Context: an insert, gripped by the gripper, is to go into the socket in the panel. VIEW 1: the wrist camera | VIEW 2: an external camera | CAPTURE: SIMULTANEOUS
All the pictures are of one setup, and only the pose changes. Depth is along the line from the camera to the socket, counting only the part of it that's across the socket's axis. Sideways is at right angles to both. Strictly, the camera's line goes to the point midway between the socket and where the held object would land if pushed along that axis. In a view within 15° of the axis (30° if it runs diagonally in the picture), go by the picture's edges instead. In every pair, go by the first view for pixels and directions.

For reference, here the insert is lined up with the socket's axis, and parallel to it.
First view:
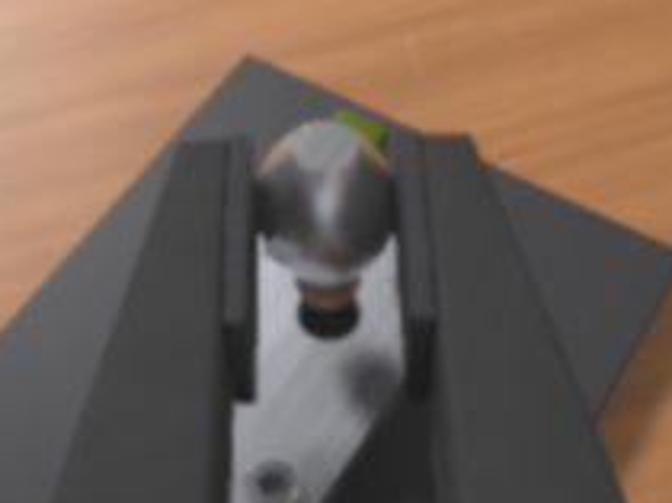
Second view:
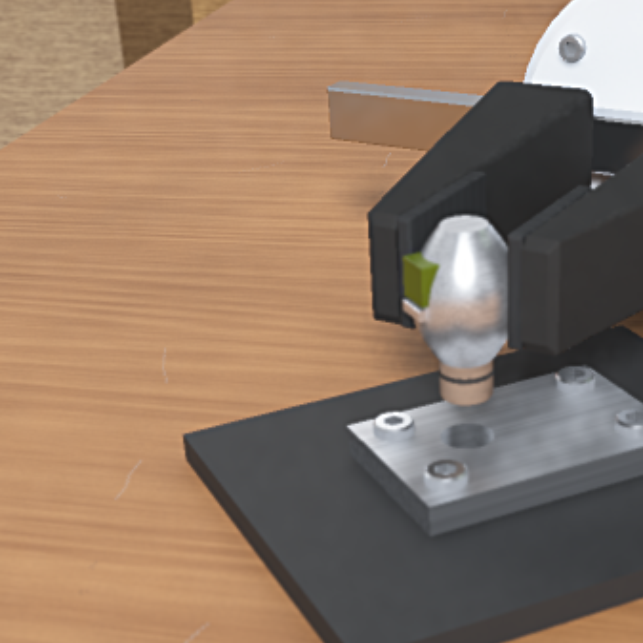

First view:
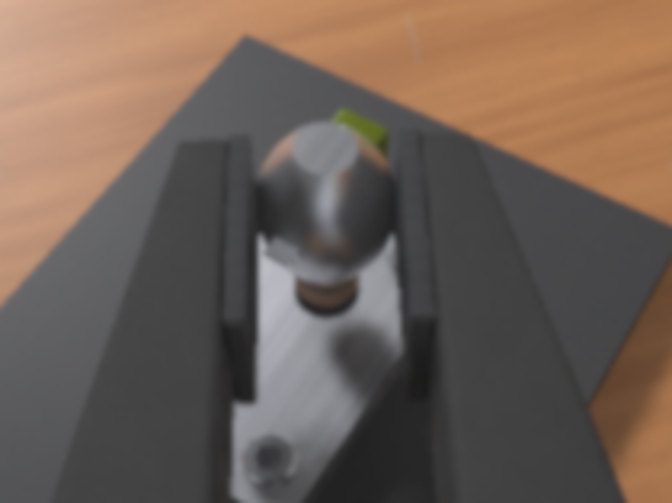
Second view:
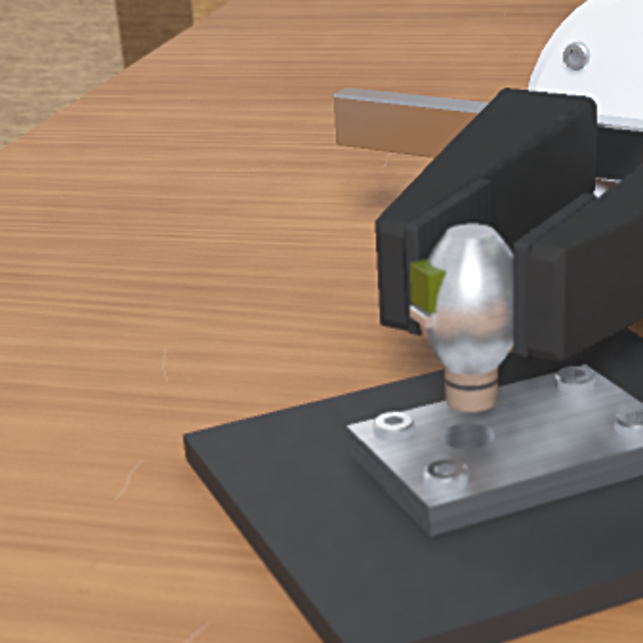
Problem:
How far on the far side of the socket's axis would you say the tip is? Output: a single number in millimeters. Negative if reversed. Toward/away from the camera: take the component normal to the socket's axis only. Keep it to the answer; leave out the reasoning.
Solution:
-2
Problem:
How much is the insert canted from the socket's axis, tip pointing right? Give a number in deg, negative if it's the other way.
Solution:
0
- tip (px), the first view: (326, 278)
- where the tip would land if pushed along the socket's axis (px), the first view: (327, 301)
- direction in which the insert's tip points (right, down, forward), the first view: [0.06, 0.58, 0.81]

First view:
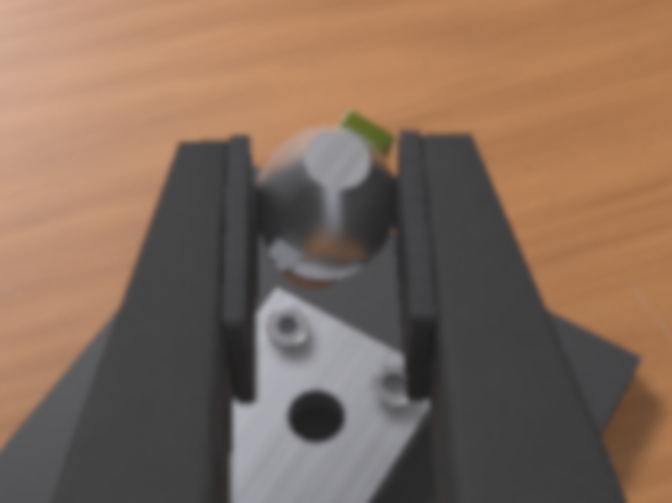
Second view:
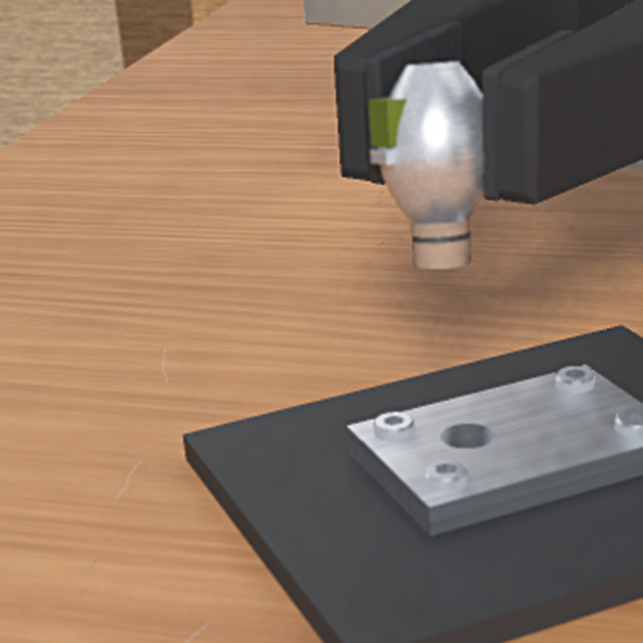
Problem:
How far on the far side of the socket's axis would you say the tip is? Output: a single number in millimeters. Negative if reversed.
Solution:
6
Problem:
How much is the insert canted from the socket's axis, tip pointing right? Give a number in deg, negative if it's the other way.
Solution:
-7
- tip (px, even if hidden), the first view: (310, 261)
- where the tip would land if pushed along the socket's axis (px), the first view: (316, 376)
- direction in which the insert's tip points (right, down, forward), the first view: [-0.06, 0.46, 0.89]

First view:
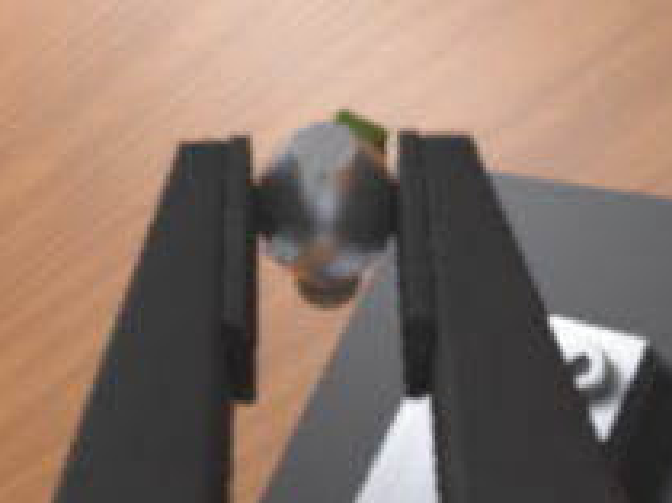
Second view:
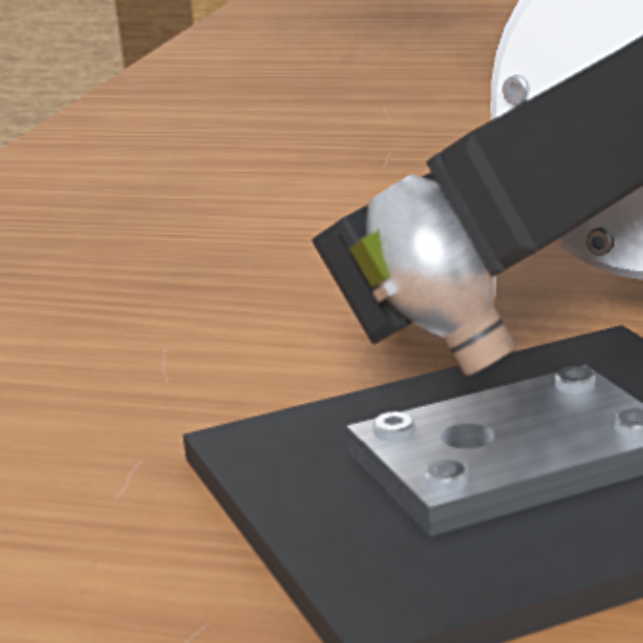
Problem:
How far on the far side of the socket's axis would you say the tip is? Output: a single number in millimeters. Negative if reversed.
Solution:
18
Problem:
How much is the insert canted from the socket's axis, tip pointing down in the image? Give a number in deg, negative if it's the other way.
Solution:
24
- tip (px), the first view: (327, 282)
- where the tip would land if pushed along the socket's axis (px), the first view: (419, 354)
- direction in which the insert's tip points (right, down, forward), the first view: [0.07, 0.60, 0.79]

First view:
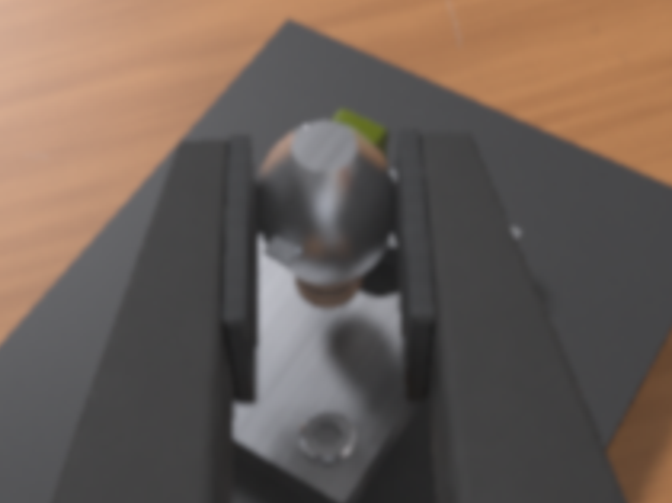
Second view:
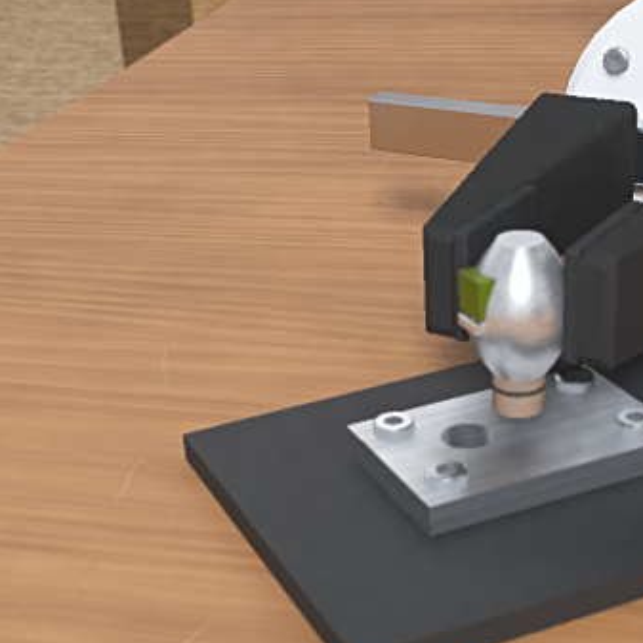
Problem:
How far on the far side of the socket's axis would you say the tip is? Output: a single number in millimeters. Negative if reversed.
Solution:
-5
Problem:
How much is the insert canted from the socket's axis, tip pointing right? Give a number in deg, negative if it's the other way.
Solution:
0
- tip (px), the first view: (327, 282)
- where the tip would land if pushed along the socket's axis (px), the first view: (328, 301)
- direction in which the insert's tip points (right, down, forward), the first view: [0.07, 0.60, 0.79]

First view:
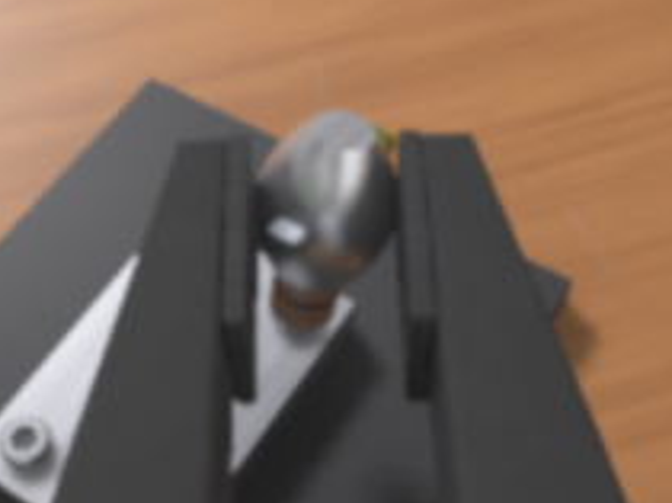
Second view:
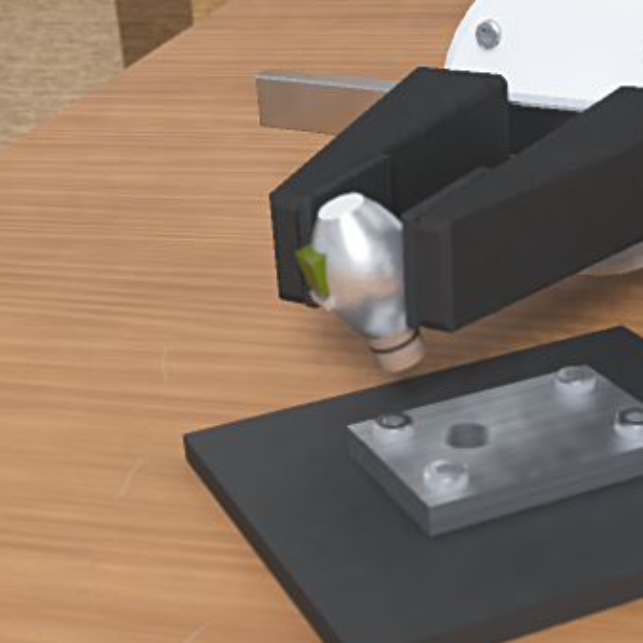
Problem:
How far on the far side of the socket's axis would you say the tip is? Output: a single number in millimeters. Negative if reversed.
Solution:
-3
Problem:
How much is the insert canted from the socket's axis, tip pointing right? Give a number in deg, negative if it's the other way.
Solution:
-14
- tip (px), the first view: (301, 306)
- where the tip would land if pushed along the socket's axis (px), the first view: (303, 349)
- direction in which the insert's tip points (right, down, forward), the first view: [-0.14, 0.77, 0.63]
